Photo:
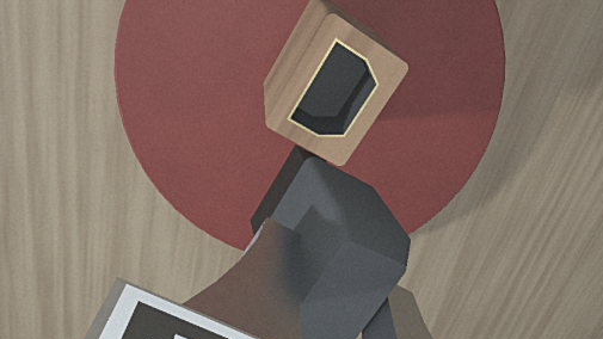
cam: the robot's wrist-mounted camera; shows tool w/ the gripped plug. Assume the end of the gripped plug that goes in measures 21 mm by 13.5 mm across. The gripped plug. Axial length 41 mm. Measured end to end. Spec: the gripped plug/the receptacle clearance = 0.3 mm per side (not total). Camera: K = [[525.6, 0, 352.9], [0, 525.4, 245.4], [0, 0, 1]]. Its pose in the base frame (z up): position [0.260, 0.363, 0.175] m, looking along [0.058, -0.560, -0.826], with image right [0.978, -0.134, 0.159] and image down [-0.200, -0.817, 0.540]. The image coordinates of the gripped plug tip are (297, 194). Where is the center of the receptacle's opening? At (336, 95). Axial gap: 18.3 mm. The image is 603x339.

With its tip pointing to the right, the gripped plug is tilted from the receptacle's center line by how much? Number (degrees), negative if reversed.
-7.0

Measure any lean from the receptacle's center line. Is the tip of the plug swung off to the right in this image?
No.

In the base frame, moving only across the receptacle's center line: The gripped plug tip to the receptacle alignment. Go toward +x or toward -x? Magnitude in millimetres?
14.2 mm +x

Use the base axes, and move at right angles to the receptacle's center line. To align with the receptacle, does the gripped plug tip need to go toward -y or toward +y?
+y

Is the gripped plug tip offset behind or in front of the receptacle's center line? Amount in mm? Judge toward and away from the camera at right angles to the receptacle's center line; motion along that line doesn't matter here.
14.0 mm behind

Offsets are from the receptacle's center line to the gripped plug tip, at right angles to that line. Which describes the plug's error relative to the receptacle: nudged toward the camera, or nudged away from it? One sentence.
It's nudged away from the camera.

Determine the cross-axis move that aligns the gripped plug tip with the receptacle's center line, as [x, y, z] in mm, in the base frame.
[14.2, 15.1, 0.0]

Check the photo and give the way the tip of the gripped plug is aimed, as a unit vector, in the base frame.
[-0.12, 0.01, -0.99]

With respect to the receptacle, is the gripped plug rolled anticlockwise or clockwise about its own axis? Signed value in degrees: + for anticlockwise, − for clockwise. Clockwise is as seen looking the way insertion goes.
-0.3
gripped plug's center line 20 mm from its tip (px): (316, 238)
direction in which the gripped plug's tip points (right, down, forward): [-0.28, -0.52, 0.81]
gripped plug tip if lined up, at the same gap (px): (347, 121)
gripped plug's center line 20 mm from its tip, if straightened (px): (304, 240)
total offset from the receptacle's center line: 20.7 mm
